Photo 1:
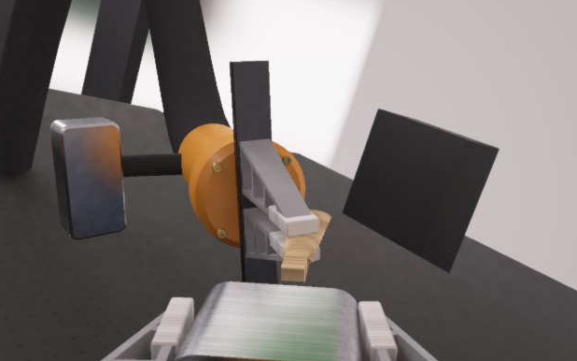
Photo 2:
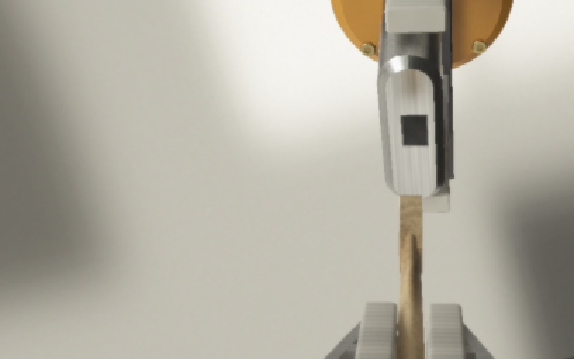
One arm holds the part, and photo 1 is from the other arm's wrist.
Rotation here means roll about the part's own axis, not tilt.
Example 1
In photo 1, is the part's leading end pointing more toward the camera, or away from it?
Toward
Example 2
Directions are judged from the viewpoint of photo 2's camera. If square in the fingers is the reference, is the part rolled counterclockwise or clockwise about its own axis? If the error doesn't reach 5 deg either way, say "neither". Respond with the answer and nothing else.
neither
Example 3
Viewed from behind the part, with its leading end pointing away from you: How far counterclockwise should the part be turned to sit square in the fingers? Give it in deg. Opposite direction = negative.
-2
